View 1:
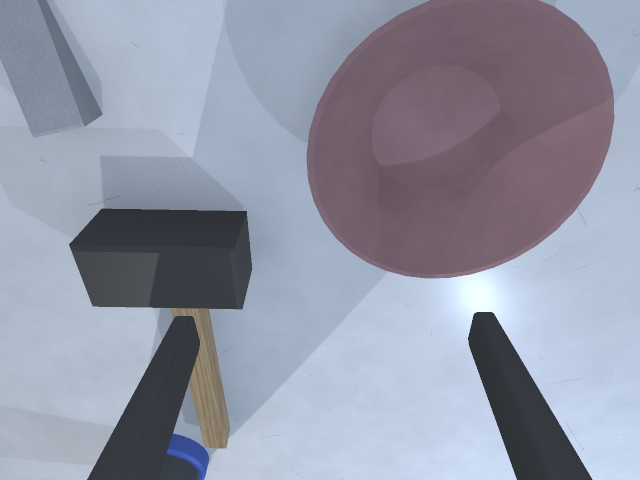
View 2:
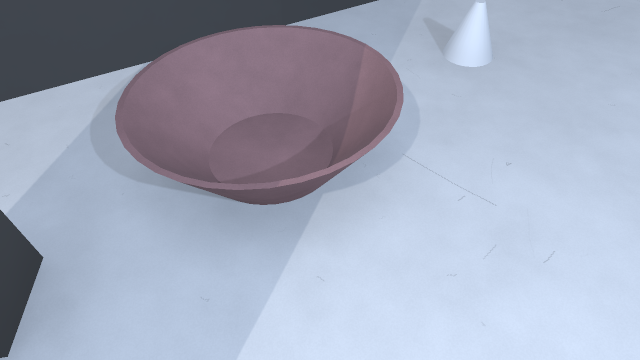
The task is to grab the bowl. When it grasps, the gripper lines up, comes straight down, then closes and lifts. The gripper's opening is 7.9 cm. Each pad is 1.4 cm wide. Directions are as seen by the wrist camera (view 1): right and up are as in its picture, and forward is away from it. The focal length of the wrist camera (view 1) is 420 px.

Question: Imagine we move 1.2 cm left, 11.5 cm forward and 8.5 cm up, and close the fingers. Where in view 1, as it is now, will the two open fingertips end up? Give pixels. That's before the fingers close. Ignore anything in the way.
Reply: (235, 136) and (375, 133)

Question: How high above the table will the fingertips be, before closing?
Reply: 3.2 cm

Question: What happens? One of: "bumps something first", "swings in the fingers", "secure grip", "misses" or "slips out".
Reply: swings in the fingers

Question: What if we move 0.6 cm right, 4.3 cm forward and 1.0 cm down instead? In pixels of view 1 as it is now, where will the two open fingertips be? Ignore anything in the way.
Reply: (243, 331) and (446, 328)

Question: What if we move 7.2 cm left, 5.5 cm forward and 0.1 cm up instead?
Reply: (64, 300) and (250, 297)

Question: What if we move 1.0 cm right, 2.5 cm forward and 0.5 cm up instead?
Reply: (246, 301) and (473, 298)

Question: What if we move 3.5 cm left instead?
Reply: (77, 329) and (348, 326)
